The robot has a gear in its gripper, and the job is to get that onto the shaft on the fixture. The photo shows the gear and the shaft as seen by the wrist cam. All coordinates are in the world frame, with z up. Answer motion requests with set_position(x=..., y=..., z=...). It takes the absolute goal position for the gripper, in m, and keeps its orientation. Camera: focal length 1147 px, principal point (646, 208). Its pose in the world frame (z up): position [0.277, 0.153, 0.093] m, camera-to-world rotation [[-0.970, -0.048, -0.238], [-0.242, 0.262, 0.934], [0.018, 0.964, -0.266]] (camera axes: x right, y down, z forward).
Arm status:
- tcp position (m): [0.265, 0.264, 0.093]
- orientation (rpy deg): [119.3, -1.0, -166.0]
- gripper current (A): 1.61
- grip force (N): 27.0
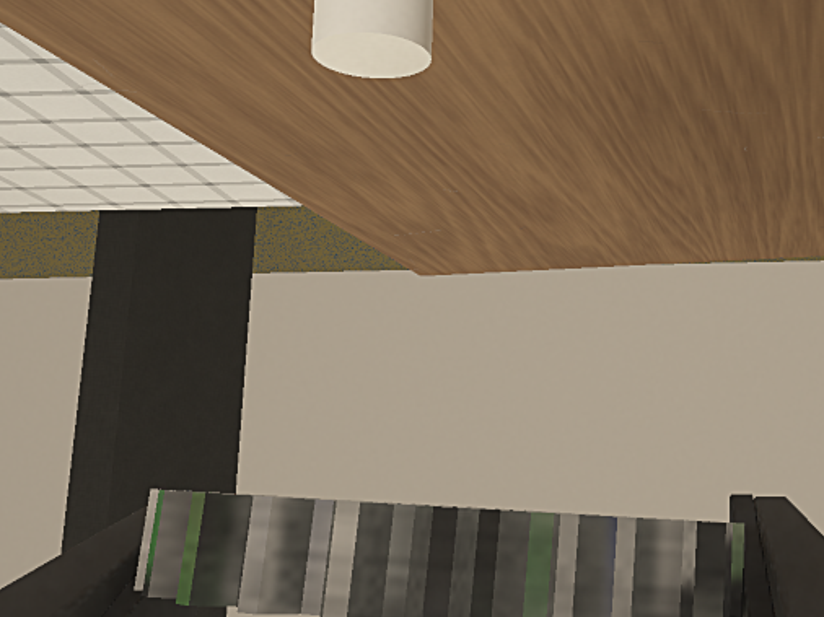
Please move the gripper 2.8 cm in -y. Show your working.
Now at [0.265, 0.264, 0.093]
Move by [0.000, -0.028, 0.000]
x: 0.265 + 0.000 = 0.265
y: 0.264 - 0.028 = 0.236
z: 0.093 + 0.000 = 0.093
=> set_position(x=0.265, y=0.236, z=0.093)
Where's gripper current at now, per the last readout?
1.61 A
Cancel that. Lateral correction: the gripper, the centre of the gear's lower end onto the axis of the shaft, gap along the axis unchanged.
set_position(x=0.274, y=0.267, z=0.093)
